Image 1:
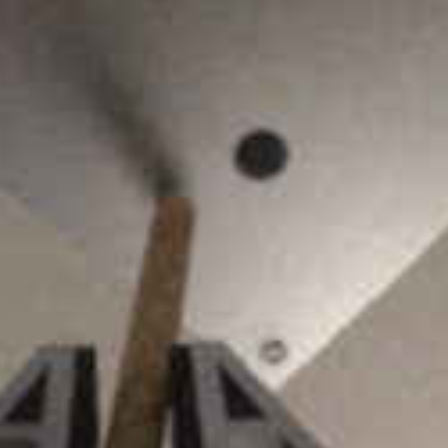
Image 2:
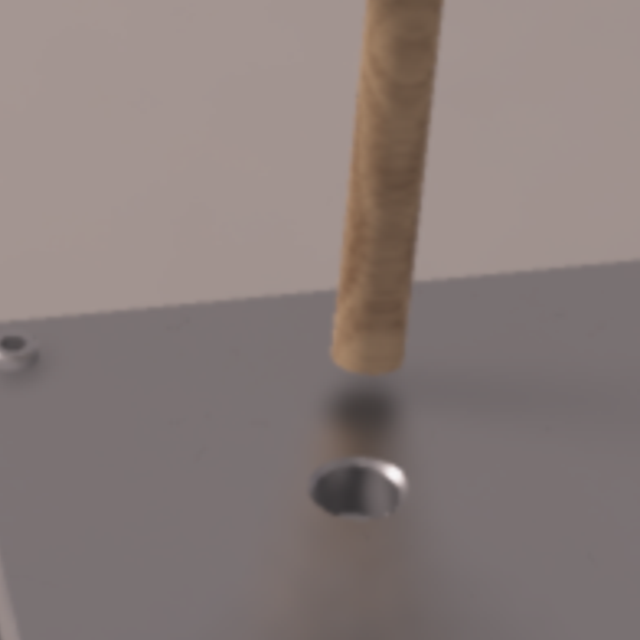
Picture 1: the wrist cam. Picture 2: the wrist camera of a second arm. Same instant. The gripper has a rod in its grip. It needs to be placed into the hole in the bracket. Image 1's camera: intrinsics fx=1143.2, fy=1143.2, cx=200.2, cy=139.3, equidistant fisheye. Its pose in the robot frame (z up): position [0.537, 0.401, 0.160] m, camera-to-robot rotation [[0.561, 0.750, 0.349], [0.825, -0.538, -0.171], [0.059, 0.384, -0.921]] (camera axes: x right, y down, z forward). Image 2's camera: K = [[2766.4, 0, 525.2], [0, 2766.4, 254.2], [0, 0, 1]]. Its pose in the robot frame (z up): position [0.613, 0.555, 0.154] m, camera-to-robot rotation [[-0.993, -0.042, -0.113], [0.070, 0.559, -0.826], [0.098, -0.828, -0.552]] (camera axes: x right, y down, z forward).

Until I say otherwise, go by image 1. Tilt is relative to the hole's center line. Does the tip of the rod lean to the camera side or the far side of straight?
It leans to the camera side, by 2°.

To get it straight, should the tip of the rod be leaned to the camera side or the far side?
Lean it 2° to the far side.

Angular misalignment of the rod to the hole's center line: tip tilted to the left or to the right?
Right

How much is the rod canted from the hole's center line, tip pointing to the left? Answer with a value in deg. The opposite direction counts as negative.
-8

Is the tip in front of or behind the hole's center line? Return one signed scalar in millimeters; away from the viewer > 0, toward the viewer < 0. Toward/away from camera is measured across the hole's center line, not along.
5
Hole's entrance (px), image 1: (260, 155)
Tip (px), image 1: (175, 213)
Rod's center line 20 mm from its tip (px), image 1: (161, 290)
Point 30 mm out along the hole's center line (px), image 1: (288, 257)
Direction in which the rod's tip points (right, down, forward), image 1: [0.07, -0.43, 0.90]
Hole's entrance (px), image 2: (358, 488)
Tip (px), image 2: (367, 357)
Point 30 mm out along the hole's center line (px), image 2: (383, 175)
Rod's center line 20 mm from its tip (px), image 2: (390, 142)
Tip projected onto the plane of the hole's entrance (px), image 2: (365, 383)
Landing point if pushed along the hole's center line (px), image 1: (174, 204)

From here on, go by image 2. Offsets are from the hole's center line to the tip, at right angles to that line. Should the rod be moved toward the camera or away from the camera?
toward the camera

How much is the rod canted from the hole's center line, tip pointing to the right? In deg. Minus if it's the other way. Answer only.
-1
